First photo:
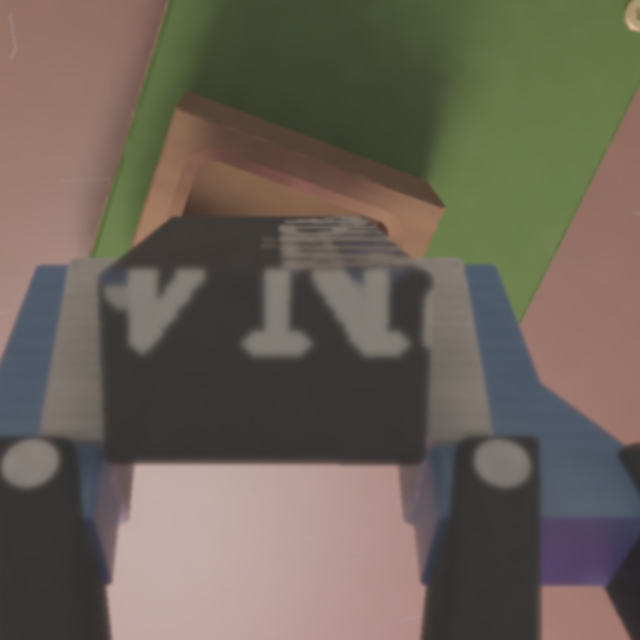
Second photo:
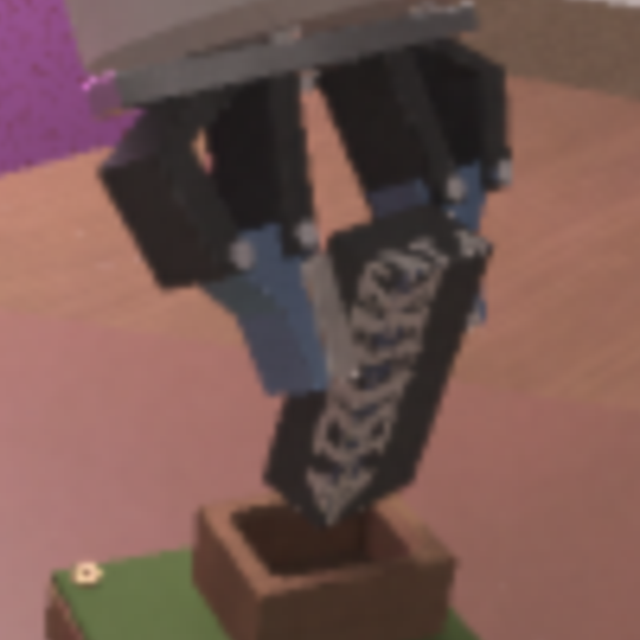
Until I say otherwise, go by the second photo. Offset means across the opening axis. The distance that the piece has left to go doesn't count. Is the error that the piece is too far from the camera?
Yes
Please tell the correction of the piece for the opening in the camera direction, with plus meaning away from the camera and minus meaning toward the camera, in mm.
-1 mm
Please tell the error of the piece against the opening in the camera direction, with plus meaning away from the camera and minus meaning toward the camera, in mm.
+1 mm
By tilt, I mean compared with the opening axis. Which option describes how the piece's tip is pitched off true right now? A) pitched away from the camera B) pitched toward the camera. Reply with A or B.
A
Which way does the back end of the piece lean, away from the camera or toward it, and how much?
Toward the camera, 5.7 degrees.
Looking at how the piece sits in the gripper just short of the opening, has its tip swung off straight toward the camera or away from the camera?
Its tip has swung 5.7° away from the camera.
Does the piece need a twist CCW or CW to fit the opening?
It needs a 20.2° twist CW.
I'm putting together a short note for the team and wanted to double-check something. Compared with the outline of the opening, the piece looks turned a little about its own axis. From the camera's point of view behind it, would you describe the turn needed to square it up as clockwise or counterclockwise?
Clockwise
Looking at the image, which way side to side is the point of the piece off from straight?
Left
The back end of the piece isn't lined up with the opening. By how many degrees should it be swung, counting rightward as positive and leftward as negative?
-7.5°
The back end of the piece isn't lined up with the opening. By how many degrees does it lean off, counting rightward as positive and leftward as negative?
+7.5°
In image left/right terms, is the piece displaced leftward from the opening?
No
